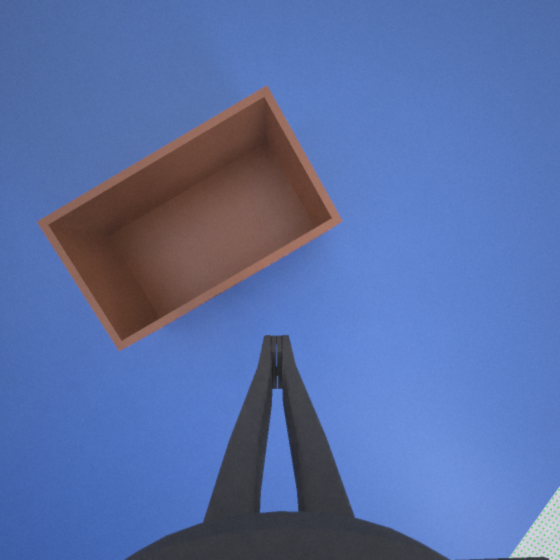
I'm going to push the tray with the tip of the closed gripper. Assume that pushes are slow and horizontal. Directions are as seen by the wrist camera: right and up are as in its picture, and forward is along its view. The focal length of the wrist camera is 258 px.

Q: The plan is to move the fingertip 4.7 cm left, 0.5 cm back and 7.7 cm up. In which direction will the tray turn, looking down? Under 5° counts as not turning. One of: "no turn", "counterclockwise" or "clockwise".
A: no turn

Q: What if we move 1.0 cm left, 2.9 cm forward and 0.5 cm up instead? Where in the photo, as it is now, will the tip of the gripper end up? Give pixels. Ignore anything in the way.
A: (263, 334)

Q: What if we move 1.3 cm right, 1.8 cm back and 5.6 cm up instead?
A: (301, 250)
